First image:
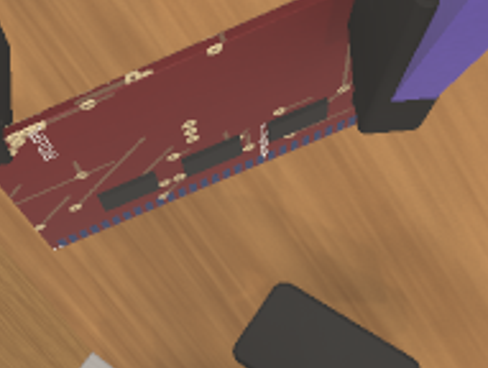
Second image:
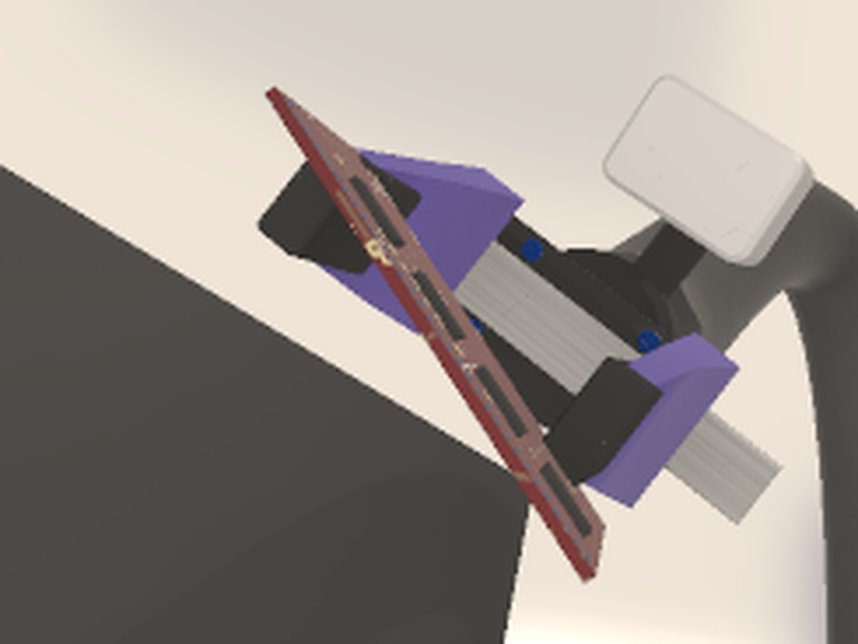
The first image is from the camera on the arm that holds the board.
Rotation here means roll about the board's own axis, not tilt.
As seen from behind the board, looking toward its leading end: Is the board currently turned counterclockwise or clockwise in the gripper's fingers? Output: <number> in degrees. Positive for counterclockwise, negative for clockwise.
17.8

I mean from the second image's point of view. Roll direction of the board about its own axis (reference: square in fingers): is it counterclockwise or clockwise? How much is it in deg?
clockwise, 17.8 degrees
